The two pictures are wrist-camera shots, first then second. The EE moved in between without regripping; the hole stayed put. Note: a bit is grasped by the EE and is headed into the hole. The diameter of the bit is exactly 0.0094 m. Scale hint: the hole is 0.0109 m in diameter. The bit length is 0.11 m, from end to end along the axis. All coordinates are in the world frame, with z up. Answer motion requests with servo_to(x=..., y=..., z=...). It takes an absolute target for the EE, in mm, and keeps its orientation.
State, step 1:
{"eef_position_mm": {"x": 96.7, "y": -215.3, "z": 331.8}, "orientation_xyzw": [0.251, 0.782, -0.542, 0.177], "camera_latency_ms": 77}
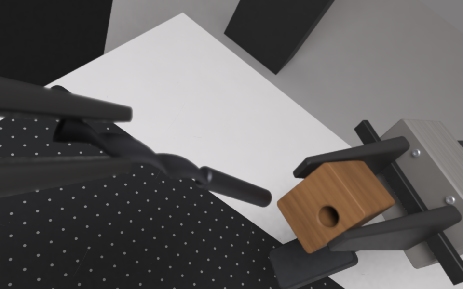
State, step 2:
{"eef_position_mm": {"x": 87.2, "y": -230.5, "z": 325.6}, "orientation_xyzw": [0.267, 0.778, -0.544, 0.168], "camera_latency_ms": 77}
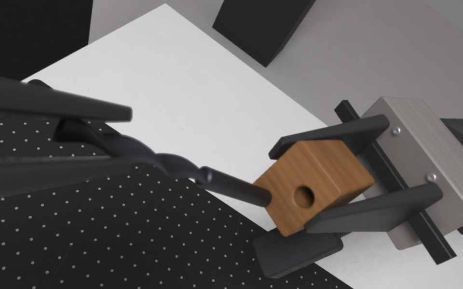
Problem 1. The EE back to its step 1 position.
servo_to(x=96.7, y=-215.3, z=331.8)
